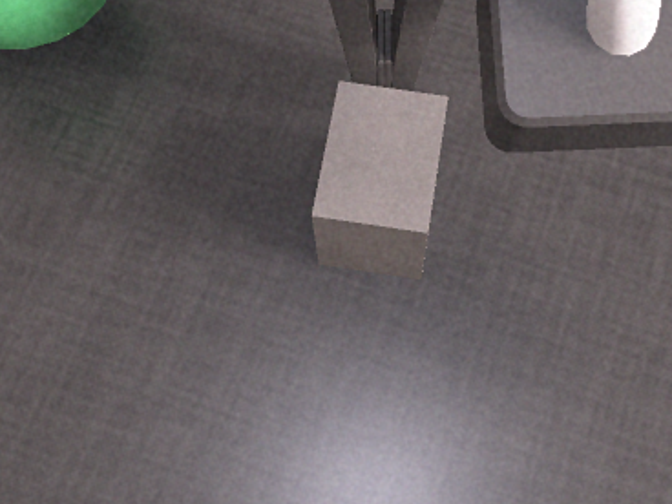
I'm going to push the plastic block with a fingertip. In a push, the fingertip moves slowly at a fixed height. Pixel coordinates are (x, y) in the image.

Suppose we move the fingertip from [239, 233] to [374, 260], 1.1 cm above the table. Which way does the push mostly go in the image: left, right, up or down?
right

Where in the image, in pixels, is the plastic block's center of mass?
[381, 183]

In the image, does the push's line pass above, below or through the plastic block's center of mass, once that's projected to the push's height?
Below it

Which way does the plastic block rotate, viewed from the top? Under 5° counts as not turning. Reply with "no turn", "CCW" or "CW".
CCW
